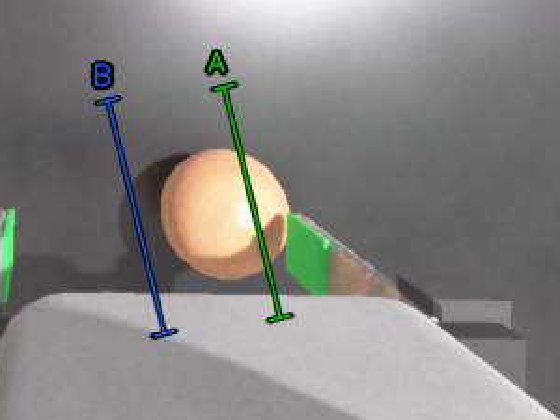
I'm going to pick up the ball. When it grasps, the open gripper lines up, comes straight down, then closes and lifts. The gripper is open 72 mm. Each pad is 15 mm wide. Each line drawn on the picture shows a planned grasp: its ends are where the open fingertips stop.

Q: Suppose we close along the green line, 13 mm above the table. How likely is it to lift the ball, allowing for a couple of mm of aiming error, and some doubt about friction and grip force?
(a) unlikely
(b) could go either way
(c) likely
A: c
